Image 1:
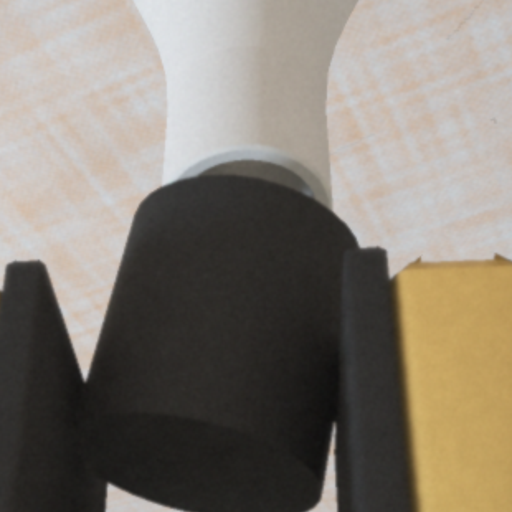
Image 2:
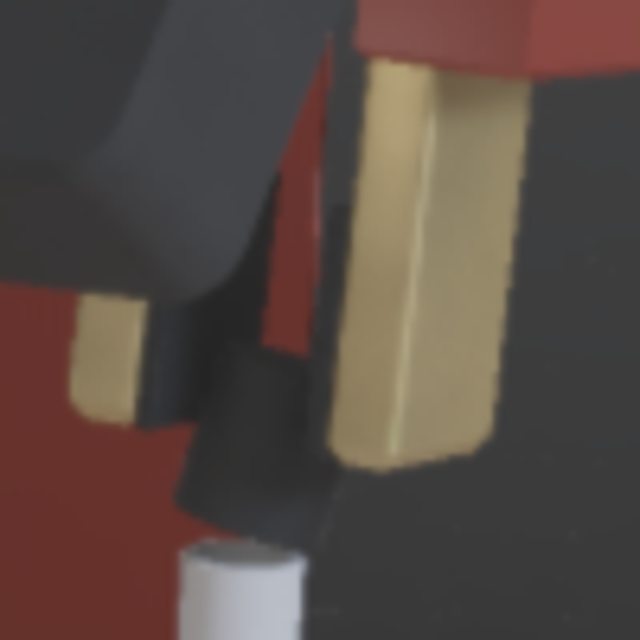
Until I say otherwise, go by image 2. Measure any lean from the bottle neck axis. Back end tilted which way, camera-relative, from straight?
Away from the camera.
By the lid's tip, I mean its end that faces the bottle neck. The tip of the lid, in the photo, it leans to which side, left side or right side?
left
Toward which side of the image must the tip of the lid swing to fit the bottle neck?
Right
